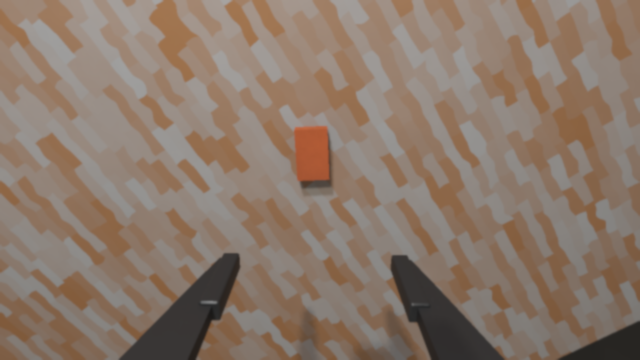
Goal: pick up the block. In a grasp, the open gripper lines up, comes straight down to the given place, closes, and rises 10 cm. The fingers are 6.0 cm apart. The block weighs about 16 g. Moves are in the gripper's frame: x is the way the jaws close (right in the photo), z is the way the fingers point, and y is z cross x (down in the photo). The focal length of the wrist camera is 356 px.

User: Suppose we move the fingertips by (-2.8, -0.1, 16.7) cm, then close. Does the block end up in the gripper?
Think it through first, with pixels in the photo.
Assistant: Open fingertips: (247, 155) and (319, 156)
Their height above the table: 0.6 cm
Way in: a finger hits the block at (326, 155).
Answer: No.

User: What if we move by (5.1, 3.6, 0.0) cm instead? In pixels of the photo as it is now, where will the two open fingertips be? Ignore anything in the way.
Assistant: (362, 334) and (501, 336)

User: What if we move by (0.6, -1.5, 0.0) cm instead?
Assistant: (253, 225) and (408, 227)
